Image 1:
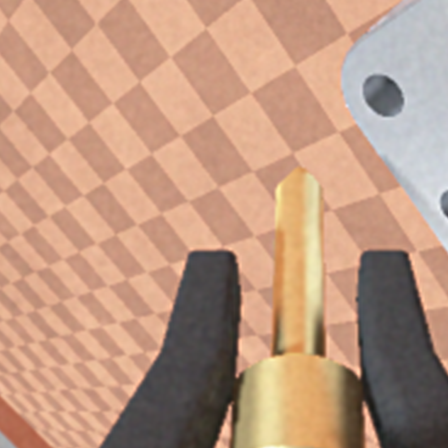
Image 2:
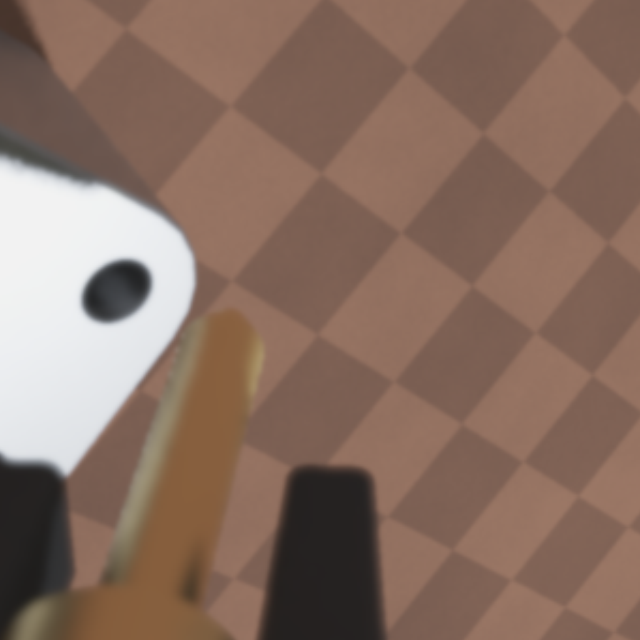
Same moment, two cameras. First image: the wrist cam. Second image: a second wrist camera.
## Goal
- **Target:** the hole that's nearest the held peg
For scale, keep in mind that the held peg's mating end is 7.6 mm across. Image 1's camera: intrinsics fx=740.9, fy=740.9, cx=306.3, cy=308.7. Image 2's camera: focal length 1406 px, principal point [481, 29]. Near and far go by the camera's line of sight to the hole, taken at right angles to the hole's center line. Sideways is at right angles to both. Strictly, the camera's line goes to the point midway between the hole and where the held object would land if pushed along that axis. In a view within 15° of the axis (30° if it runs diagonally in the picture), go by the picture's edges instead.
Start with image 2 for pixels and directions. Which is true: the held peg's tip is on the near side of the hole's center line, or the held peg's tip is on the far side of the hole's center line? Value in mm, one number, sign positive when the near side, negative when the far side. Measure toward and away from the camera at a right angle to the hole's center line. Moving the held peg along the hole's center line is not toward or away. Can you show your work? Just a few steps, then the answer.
Image 2: tip at [230, 320], hole at [117, 291]
Image 1: tip at [299, 173], hole at [383, 96]
Let g be the gap along the axis, d the offset away from image 2's camera, and s the offset to the right in image 2
s ≈ 7.0 mm
In image 2 it looks 8.3 mm out along the axis: 0.62 g + 0.79 d - 0.03 s = 8.3
In image 1 it looks 18.2 mm out along the axis: 0.68 g - 0.39 d + 0.62 s = 18.2
Solving: g = 18.3 mm, d = -3.6 mm
So: 3.6
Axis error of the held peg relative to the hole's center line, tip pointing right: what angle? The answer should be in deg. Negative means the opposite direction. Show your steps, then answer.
Tip at [230, 320]
30 mm back along its center line: [162, 555]
If it were straight, that would be at [389, 522]
The difference has a component of 201.9 px left
At about 13.92 px/mm, that's 201.9 / 13.92 = 14.5 mm
Its tail end leans asin(14.5 / 30) = 29° that way, so its tip points right
So: 29
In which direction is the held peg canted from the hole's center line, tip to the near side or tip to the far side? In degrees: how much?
18° to the far side
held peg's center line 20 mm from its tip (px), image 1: [299, 265]
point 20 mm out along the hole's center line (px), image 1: [319, 159]
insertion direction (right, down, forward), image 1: [0.55, -0.65, 0.53]
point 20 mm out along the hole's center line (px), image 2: [192, 400]
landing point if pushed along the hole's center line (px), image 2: [157, 227]
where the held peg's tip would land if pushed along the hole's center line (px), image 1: [356, 117]
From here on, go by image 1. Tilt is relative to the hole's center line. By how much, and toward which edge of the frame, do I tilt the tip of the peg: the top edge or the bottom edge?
29° toward the bottom edge
